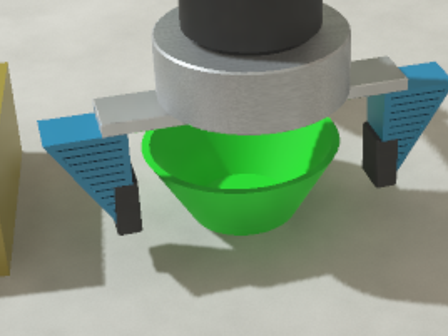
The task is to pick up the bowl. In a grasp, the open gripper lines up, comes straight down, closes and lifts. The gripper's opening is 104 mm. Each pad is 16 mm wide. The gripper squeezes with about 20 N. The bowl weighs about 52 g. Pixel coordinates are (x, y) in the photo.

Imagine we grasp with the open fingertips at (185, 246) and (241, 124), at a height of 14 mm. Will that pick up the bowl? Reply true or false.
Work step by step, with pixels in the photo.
Way in: clear.
The fingers overlap it by 21 mm from their tips.
Width at the pads: 86 mm
Once gripped, the pads press on it about 10° from head-on.
Weight: about 52 g
Center of mass: (242, 175), 12 mm horizontally from the middle of where it's gripped
The pads can hold that.
Answer: true
